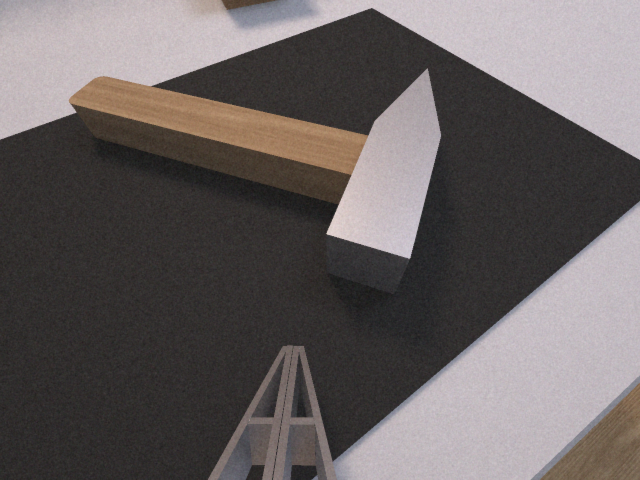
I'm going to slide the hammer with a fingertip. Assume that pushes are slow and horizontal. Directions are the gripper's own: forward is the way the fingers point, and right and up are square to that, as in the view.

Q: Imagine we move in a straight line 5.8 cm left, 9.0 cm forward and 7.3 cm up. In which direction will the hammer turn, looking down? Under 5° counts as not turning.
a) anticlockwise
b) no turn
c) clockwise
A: c

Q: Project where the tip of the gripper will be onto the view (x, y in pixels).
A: [192, 122]

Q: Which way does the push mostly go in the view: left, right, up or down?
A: up

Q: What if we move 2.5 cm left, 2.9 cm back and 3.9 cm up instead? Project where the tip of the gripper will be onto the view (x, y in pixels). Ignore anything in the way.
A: [144, 291]

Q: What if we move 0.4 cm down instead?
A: [294, 372]
